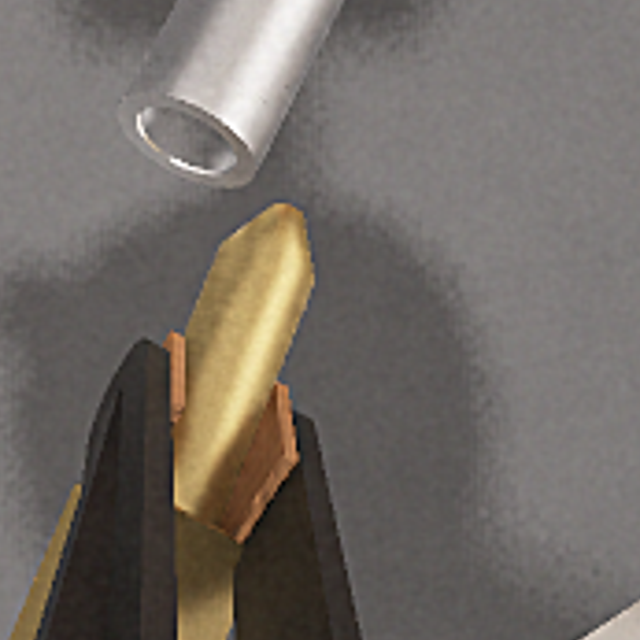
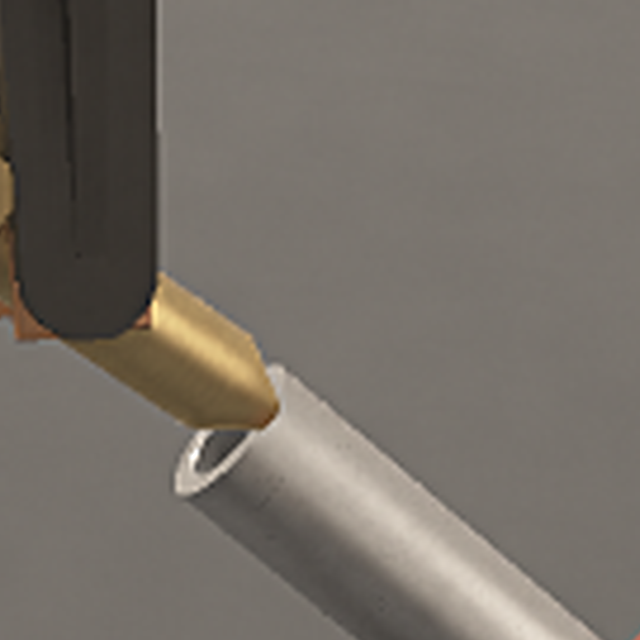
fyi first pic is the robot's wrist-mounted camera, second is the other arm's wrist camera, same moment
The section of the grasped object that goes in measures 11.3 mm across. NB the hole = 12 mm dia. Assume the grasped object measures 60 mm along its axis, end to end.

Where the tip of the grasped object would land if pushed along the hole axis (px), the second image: [282, 427]
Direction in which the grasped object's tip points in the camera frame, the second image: [0.75, 0.51, 0.43]
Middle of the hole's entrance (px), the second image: [229, 429]
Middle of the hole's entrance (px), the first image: [186, 141]
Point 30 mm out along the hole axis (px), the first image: [66, 363]
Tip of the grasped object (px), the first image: [288, 210]
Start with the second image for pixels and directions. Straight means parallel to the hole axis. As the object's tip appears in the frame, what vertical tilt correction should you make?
Tip tilted down
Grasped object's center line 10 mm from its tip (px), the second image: [193, 363]
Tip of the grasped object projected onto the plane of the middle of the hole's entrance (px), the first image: [295, 196]
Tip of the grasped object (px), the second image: [268, 415]
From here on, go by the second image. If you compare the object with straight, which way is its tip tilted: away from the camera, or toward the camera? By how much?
Away from the camera, 6 degrees
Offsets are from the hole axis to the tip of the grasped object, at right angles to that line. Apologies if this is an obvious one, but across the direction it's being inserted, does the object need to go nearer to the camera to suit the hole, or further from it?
further
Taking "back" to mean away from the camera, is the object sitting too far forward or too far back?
too far forward
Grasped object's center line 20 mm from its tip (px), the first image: [224, 370]
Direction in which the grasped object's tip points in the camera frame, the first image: [0.37, -0.87, 0.32]
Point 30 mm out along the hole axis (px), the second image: [16, 251]
